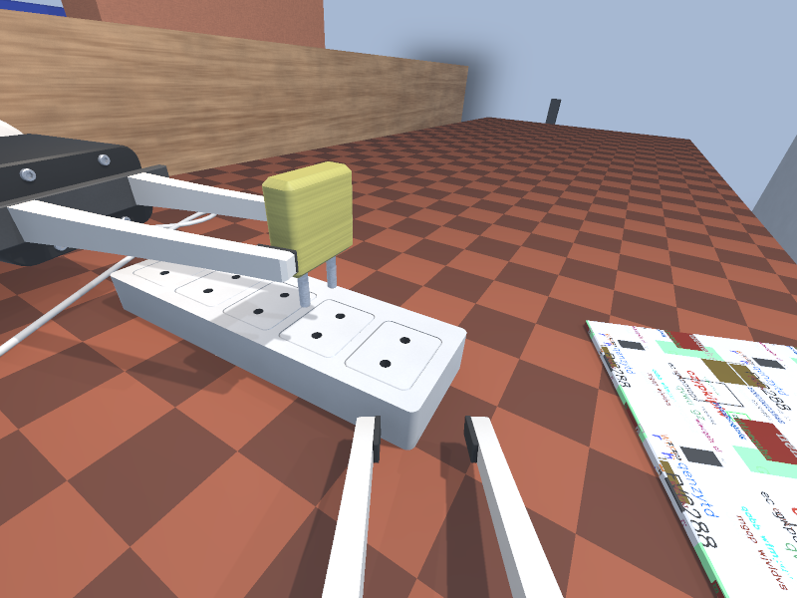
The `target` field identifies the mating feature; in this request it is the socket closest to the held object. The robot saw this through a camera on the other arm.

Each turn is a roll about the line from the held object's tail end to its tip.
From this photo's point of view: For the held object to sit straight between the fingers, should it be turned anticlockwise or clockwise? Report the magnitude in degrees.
12° anticlockwise
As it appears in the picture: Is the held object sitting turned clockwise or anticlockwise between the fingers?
Clockwise
